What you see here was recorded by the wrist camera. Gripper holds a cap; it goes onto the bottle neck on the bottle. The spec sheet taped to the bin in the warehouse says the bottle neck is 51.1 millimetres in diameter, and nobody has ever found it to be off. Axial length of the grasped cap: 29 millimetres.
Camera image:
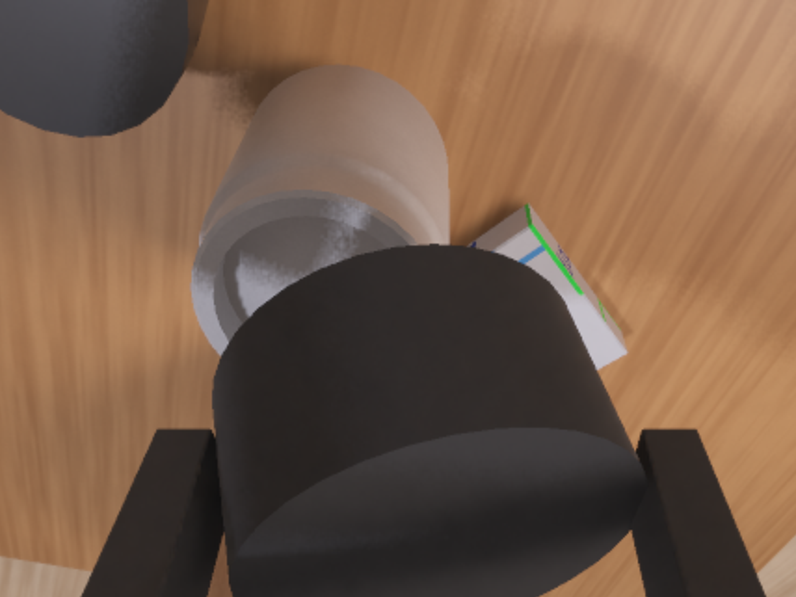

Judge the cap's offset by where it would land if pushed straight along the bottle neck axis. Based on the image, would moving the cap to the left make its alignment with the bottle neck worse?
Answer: No
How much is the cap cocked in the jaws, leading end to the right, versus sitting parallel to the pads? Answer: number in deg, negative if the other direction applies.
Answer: -14
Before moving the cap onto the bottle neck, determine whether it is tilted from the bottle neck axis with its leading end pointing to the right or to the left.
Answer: left
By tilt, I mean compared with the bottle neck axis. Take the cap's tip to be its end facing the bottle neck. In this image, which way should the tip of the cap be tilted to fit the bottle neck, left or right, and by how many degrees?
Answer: Right, 16 degrees
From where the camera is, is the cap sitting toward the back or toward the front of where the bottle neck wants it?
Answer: front
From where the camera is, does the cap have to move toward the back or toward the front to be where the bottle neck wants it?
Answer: back
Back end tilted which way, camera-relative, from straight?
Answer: Away from the camera.
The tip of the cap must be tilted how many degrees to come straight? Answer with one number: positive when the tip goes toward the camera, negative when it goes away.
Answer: -9°
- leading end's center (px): [400, 388]
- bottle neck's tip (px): [317, 312]
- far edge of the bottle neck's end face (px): [309, 402]
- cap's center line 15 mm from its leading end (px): [422, 470]
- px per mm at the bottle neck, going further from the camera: 4.1
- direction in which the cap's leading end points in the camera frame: [-0.24, -0.81, 0.53]
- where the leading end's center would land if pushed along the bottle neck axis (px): [409, 252]
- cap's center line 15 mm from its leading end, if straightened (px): [396, 458]
